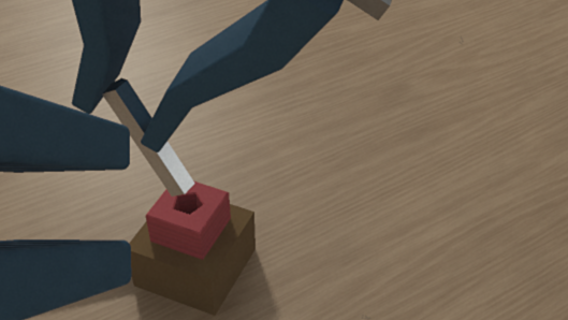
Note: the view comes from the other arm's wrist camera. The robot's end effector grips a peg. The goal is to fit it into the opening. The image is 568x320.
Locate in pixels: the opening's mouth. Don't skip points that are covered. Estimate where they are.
x=187, y=202

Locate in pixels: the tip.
x=182, y=188

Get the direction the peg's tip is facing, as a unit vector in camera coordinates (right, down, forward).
[0.40, 0.75, 0.53]

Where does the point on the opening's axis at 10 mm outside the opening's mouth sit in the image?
x=185, y=182

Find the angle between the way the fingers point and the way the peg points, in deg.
56

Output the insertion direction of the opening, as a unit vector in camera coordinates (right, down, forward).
[-0.05, 0.69, 0.72]

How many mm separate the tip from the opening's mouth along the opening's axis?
14 mm

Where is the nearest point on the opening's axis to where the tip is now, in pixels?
x=183, y=174

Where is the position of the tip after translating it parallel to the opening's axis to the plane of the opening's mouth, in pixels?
x=186, y=216

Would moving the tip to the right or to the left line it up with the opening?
right

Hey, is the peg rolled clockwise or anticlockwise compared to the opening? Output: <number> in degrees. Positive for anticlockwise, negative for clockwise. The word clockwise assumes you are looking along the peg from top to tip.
7

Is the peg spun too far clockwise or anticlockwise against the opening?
anticlockwise

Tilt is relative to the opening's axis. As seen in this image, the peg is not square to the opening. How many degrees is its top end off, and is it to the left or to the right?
23 degrees, to the left

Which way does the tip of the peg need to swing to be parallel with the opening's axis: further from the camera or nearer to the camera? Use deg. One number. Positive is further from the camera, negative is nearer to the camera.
18

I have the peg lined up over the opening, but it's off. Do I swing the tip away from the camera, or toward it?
Away from the camera.

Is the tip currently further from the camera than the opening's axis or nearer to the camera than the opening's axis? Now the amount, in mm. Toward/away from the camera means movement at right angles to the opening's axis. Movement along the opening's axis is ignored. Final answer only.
6 mm nearer

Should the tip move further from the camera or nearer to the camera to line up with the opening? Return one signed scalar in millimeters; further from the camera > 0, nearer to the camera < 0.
6
